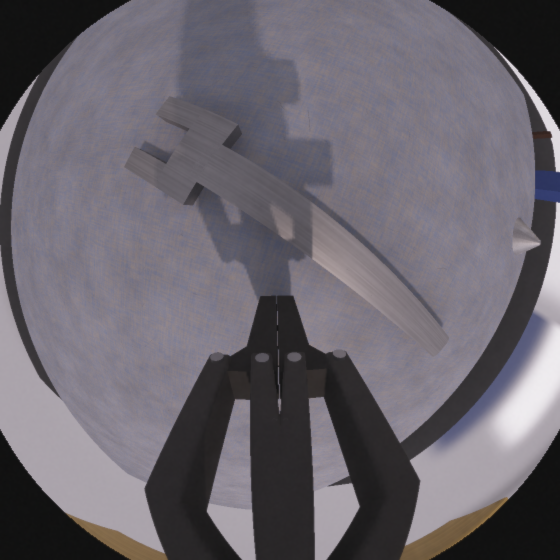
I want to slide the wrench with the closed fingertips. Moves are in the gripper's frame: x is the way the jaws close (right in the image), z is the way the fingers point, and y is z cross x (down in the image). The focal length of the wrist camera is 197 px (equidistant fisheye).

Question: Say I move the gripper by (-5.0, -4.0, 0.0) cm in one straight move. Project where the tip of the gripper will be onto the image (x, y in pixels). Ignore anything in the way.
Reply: (189, 244)

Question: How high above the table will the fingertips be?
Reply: 0.8 cm

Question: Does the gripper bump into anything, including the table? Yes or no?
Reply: No
